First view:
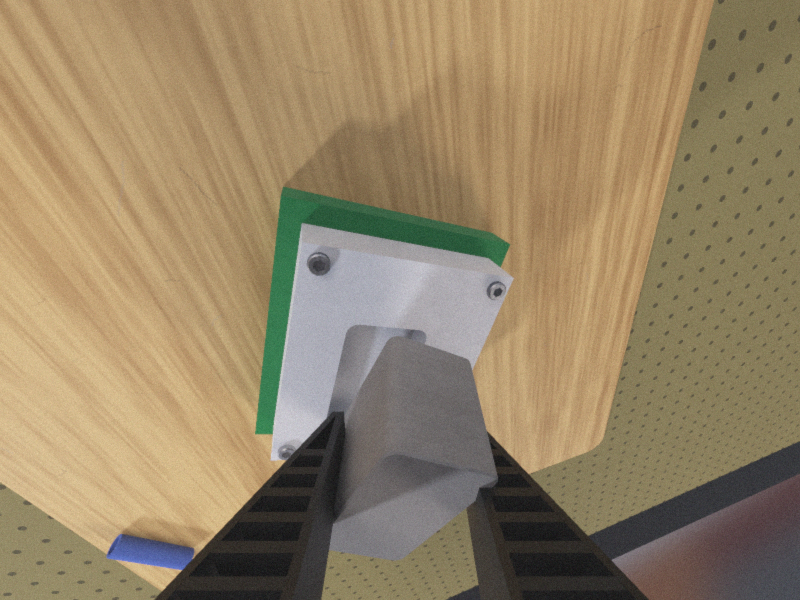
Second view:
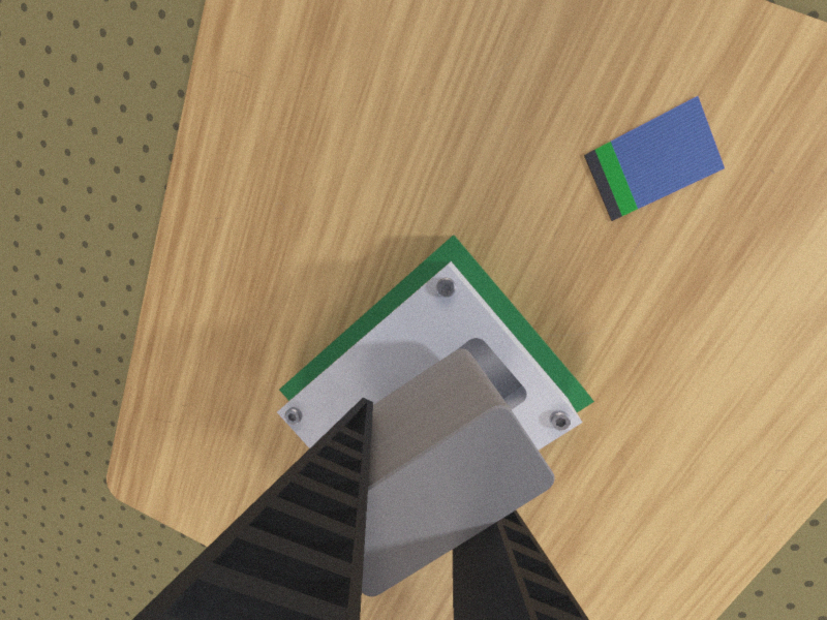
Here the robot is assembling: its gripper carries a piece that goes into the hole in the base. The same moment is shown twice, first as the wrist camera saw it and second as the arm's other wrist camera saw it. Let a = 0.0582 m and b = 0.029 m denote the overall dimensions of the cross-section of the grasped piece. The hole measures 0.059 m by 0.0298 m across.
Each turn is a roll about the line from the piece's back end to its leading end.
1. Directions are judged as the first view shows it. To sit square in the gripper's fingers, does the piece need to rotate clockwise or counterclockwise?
Counterclockwise

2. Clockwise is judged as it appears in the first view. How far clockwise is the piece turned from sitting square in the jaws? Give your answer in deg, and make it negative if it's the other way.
24

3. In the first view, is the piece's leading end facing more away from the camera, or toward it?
Away
